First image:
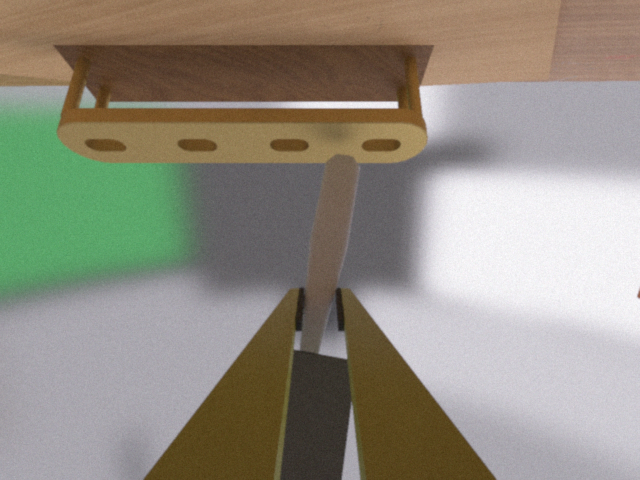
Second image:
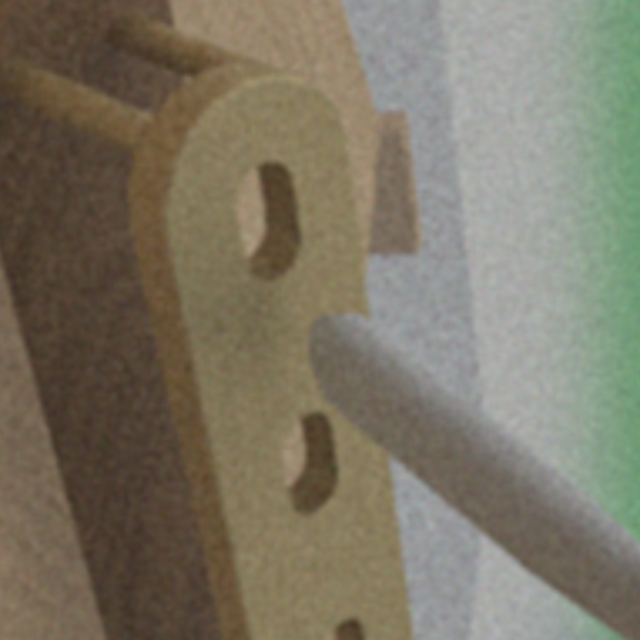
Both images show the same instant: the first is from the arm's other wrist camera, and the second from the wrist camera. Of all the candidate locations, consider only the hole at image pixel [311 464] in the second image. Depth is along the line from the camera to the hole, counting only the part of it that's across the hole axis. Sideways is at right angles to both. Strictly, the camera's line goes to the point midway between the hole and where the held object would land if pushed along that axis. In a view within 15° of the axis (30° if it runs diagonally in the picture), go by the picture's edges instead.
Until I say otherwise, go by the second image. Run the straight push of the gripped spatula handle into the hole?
Not yet. Tilt the gripped spatula handle's rear end 9.1° toward the top of the picture and 5.5° toward the viewer, pivoting on its leading end. Move the gripped spatula handle 1.4 cm toward the bottom of the picture and 1.7 cm away from the viewer. Then push it straight in.
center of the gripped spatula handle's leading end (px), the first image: (344, 157)
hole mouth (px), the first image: (289, 145)
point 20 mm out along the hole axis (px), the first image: (287, 189)
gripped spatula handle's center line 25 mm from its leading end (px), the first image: (334, 212)
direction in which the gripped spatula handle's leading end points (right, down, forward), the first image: [0.17, -0.90, 0.41]
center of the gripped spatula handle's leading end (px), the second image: (321, 341)
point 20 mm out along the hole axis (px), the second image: (422, 530)
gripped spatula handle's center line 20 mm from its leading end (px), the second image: (434, 433)
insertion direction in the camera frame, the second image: [-0.75, -0.29, 0.59]
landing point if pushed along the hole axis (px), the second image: (290, 325)
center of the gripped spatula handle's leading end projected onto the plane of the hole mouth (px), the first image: (343, 146)
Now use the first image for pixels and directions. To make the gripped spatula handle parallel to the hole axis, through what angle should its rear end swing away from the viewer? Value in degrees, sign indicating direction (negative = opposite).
3.8
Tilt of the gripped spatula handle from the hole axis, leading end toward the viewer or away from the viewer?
away
